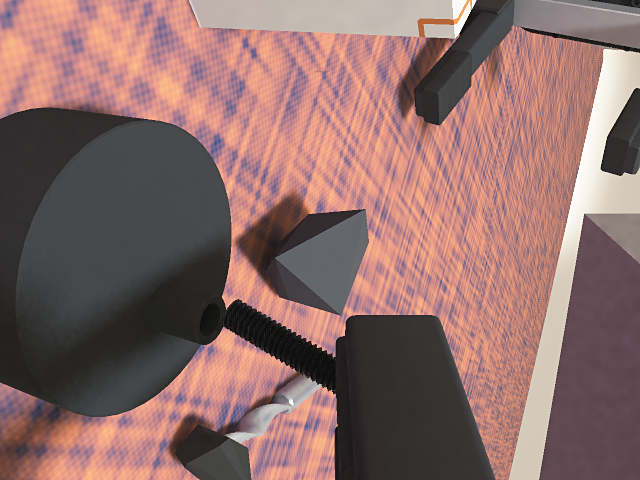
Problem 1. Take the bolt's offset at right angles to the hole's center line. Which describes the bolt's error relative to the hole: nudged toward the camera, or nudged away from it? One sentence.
It's nudged toward the camera.
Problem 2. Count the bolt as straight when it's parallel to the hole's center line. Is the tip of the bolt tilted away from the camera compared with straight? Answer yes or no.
no
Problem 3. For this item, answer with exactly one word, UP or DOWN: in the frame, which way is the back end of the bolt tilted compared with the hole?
DOWN
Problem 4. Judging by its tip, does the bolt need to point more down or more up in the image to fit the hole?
down
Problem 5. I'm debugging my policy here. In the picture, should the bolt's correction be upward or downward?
Downward
